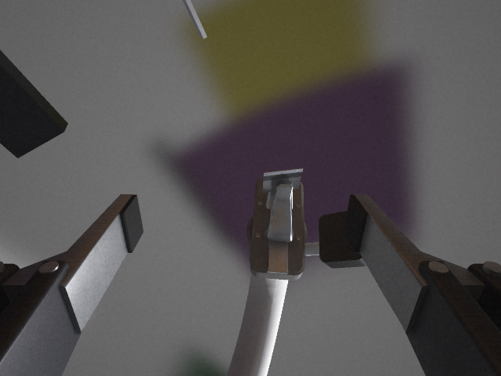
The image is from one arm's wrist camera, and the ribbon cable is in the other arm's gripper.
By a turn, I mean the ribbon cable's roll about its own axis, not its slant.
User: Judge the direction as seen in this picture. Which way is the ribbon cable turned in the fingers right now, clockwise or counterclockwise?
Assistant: Counterclockwise

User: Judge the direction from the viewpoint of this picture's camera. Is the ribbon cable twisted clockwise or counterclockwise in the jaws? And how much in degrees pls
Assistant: 12.1° counterclockwise

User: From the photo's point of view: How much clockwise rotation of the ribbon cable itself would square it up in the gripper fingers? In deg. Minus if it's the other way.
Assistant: 12.1

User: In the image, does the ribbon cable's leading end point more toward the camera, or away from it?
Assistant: Toward
